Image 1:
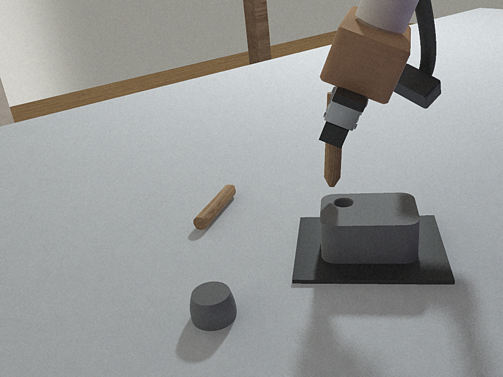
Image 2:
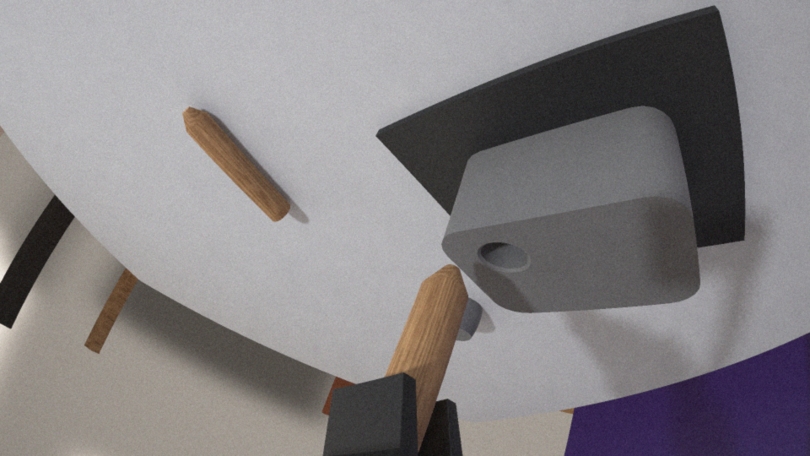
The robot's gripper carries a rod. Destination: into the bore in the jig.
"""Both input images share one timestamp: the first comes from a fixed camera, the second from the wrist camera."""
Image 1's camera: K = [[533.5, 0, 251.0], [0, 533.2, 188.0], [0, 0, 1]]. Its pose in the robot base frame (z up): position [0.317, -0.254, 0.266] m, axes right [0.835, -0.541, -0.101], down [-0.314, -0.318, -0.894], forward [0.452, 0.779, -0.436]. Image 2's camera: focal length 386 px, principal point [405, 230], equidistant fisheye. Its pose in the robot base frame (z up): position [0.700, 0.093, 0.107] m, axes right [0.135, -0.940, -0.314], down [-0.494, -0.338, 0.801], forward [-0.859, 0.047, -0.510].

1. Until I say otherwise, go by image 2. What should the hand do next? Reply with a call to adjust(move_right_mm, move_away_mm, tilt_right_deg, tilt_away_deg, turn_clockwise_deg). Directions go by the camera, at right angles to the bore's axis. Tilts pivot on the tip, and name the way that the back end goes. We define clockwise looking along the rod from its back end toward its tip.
adjust(15.2, 3.0, 1, 8, 0)
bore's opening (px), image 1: [343, 202]
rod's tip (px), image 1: [331, 186]
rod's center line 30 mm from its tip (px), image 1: [333, 154]
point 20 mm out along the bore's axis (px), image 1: [342, 182]
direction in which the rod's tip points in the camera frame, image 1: [0.01, 0.94, 0.34]
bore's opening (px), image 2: [503, 258]
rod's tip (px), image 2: [452, 269]
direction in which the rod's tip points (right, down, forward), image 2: [0.33, -0.71, 0.62]
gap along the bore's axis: 10.5 mm
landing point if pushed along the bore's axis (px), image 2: [460, 242]
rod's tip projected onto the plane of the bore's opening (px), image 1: [332, 196]

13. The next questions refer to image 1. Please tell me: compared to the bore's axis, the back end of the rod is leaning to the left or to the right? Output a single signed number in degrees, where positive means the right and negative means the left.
4

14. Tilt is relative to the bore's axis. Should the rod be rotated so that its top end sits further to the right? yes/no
no
